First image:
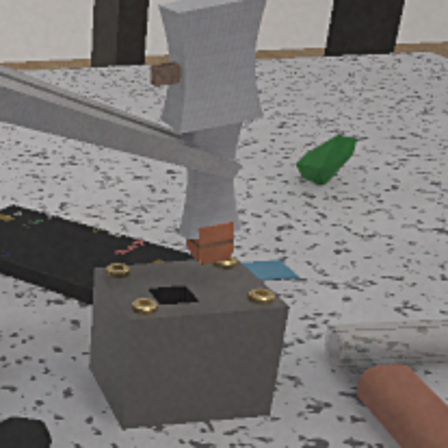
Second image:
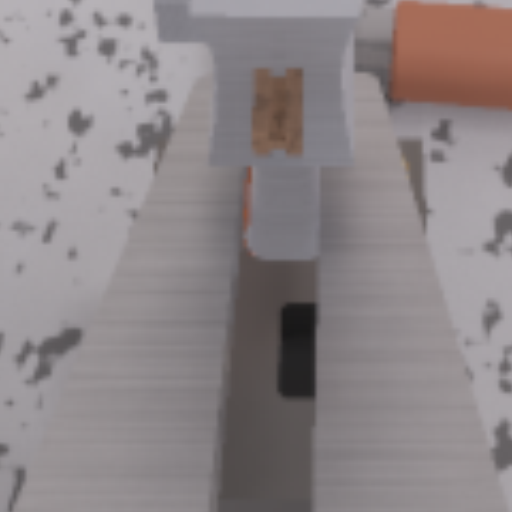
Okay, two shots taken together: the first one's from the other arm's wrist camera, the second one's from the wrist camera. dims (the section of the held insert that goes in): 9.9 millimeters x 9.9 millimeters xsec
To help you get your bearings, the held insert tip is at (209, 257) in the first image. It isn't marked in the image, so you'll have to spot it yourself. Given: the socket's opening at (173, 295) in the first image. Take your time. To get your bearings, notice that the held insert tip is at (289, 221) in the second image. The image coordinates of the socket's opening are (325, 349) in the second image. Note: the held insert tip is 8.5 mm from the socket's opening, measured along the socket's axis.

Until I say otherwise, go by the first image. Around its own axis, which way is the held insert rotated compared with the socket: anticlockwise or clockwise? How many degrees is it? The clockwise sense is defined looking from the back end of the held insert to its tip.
0 degrees

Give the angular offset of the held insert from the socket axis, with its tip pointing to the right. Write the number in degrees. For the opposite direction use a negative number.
6

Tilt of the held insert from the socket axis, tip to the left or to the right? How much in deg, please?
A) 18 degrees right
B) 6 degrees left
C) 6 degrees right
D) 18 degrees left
C
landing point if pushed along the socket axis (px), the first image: (206, 285)
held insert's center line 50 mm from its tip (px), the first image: (210, 76)

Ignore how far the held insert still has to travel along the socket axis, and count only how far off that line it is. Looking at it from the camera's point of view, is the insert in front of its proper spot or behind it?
behind

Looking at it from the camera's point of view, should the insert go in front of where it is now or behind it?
front

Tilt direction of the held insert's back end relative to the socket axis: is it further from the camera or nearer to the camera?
nearer
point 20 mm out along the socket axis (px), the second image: (324, 263)
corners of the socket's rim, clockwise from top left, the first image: (146, 288), (185, 285), (200, 302), (160, 305)
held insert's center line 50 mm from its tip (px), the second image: (282, 10)
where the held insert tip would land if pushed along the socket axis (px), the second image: (290, 257)

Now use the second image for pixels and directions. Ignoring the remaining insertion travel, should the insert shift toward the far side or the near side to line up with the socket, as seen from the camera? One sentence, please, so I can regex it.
It should shift toward the near side.

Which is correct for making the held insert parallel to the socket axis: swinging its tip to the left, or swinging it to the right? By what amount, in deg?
0 degrees

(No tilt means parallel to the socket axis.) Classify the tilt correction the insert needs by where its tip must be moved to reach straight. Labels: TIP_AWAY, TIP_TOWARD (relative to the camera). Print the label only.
TIP_TOWARD

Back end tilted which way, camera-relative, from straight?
Toward the camera.
